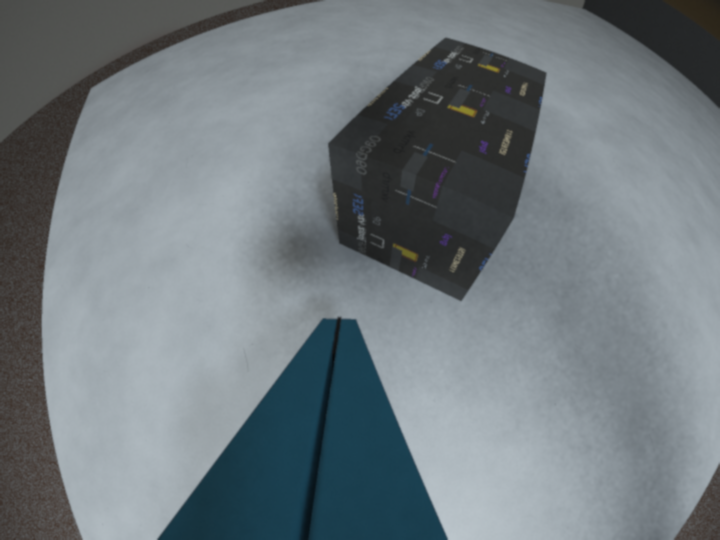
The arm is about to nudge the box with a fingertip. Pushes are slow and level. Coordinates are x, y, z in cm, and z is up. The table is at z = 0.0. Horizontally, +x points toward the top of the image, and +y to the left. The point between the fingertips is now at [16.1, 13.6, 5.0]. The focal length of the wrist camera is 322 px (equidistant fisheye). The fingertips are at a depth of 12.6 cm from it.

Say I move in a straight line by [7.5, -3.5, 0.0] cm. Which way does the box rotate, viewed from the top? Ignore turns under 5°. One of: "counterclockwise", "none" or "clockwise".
none

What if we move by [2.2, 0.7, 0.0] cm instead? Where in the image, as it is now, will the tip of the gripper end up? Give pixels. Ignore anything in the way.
[324, 286]

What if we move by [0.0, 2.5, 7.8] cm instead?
[192, 212]

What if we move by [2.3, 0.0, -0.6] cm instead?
[342, 290]
